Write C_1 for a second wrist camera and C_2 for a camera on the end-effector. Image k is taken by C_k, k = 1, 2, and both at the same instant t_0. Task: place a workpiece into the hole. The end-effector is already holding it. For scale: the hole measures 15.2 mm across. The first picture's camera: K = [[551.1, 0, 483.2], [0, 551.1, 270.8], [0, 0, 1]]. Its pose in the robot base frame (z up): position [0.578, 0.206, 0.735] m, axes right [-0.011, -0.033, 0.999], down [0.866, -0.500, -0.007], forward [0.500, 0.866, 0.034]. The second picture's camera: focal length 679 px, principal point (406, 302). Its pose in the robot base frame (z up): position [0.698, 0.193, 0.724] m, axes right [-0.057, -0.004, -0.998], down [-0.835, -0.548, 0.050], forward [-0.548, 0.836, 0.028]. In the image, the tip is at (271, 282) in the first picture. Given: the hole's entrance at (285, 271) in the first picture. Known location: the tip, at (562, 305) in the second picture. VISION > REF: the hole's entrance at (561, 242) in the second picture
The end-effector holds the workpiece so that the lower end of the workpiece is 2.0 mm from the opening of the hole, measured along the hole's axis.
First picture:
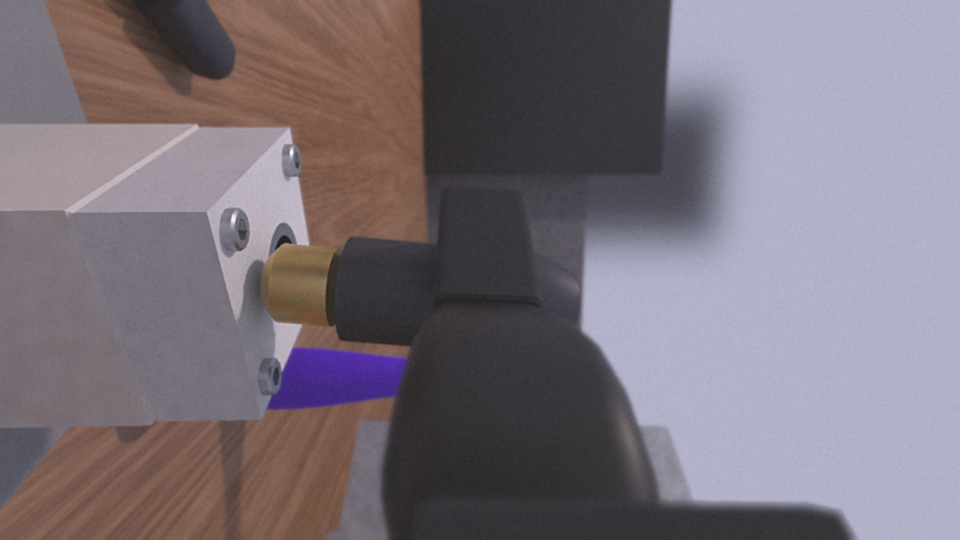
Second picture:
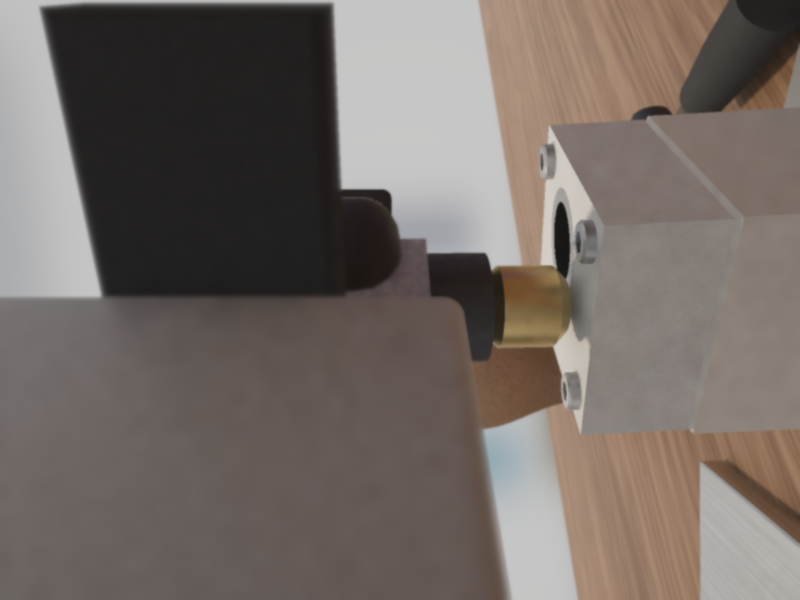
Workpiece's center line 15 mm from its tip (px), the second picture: (478, 307)
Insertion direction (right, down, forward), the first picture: [-1.00, 0.01, -0.03]
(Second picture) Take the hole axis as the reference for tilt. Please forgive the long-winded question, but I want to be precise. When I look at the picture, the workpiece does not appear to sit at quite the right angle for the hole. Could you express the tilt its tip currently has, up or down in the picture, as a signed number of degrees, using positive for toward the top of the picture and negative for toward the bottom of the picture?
-2°
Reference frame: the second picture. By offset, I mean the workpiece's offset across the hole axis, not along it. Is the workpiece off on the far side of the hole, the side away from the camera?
No
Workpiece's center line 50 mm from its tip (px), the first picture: (543, 304)
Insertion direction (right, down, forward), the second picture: [1.00, -0.05, -0.03]
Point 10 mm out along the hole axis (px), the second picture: (508, 244)
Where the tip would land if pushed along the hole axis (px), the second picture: (574, 304)
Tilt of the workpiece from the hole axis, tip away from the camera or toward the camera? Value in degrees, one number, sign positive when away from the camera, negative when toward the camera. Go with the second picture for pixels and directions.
5
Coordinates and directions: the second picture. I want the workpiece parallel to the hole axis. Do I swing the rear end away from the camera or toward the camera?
Away
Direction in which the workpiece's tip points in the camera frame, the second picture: [1.00, -0.02, 0.06]
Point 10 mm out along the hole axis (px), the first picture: (333, 271)
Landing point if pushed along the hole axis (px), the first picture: (259, 282)
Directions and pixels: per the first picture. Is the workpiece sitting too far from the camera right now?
No
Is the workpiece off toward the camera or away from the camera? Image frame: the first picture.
toward the camera
